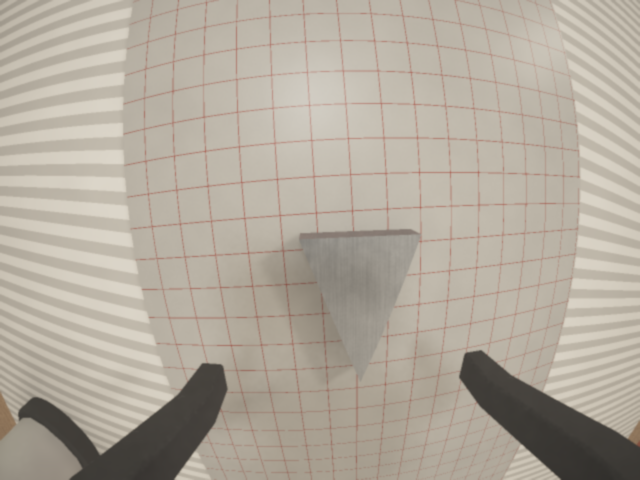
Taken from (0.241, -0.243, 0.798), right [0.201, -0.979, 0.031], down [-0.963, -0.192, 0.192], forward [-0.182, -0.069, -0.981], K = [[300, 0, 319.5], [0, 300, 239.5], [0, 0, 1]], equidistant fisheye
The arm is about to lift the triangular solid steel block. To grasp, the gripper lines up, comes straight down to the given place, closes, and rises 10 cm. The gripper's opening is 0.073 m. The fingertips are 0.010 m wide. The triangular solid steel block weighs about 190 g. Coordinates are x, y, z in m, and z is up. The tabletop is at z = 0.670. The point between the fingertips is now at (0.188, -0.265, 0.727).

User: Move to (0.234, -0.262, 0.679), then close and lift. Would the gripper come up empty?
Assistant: Yes

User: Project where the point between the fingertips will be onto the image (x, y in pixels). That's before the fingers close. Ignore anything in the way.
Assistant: (352, 206)
